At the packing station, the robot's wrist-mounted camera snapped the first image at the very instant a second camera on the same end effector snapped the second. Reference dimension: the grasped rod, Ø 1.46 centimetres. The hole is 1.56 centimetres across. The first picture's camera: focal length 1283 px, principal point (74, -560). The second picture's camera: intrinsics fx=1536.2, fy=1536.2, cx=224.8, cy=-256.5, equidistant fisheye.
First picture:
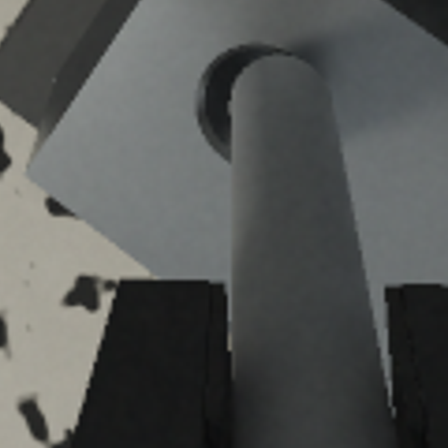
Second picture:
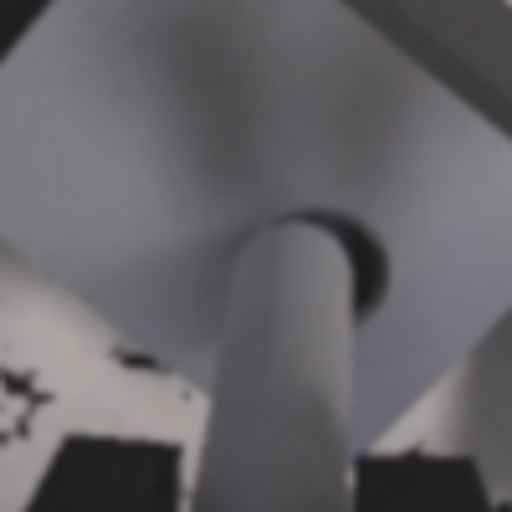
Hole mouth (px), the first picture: (258, 107)
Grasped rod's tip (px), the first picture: (281, 107)
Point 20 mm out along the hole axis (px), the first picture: (259, 180)
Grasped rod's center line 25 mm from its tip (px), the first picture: (290, 193)
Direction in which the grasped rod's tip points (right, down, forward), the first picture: [0.12, 0.09, 0.99]
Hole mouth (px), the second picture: (318, 273)
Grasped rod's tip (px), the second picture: (292, 275)
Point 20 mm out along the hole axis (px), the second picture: (318, 335)
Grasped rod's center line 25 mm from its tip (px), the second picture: (283, 362)
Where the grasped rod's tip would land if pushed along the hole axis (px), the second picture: (292, 274)
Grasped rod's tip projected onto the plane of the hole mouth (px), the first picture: (281, 105)

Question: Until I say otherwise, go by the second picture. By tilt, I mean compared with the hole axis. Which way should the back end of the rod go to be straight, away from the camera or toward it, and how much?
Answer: Toward the camera, 2 degrees.

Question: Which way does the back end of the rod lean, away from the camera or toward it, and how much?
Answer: Away from the camera, 2 degrees.

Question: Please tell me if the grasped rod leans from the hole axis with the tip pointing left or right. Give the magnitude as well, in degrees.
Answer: Right, 1°

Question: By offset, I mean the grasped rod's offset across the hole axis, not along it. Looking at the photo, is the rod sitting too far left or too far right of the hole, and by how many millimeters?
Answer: Too far left, 3.3 mm

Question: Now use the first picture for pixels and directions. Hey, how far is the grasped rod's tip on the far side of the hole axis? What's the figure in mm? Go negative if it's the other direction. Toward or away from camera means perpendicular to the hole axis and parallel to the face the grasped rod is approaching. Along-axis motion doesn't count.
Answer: -0.3
